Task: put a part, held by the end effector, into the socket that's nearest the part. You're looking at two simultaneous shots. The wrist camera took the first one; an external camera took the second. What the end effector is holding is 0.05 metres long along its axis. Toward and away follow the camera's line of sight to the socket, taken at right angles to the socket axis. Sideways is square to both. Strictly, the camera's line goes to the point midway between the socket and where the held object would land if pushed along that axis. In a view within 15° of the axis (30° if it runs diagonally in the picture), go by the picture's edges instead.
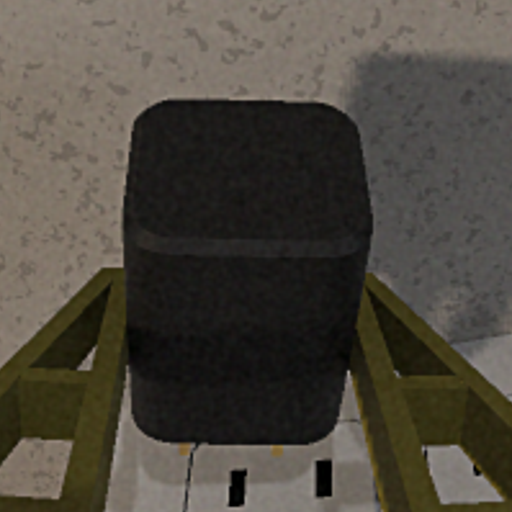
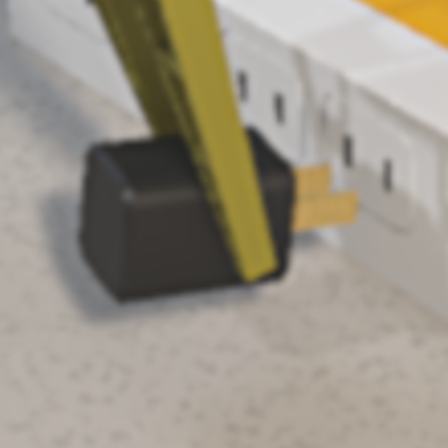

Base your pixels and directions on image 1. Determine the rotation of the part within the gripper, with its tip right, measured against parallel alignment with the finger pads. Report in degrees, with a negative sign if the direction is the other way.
0
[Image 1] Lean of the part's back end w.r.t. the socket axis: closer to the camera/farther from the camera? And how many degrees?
11 degrees closer
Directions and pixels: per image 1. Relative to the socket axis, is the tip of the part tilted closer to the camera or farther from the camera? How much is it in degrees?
11 degrees farther
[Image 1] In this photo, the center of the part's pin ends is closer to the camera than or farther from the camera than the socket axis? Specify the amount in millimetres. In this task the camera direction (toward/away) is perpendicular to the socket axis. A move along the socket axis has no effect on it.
1.7 mm farther
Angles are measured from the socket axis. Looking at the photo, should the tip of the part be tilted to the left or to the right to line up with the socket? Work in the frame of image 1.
To the right.
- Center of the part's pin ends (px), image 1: (230,439)
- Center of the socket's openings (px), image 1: (280,483)
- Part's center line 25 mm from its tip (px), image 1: (238,323)
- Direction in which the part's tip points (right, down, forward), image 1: [-0.01, 0.82, 0.57]
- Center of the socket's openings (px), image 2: (367,163)
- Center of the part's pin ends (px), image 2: (343,192)
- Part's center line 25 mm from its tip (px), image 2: (226,207)
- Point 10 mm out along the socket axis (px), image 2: (328,180)
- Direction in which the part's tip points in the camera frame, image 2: [0.88, -0.01, 0.48]
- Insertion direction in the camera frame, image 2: [0.74, -0.20, 0.65]
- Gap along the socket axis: 10.4 mm
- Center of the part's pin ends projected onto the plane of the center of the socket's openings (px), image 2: (384,174)
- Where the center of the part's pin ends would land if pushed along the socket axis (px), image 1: (245,485)
